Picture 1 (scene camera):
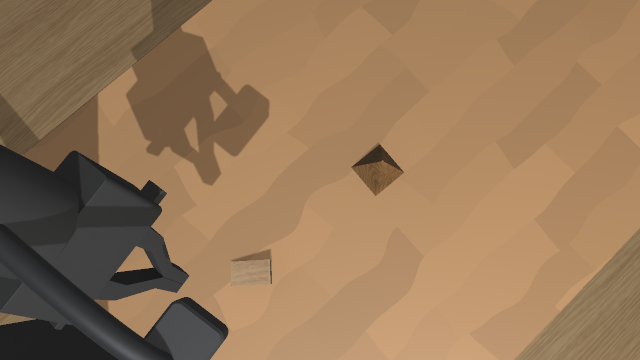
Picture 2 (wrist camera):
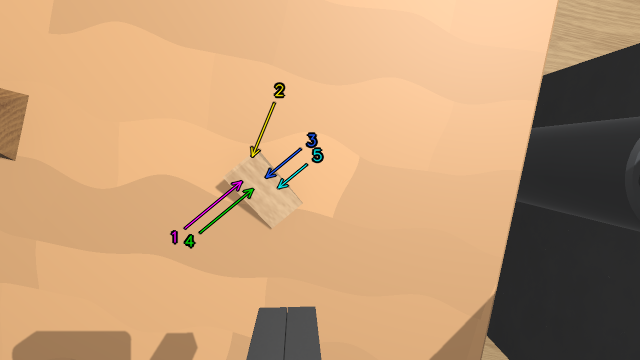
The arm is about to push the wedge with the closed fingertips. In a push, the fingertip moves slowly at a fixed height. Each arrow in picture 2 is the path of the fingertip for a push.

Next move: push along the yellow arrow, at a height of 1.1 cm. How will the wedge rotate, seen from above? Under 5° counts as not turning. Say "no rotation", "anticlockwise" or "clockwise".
anticlockwise
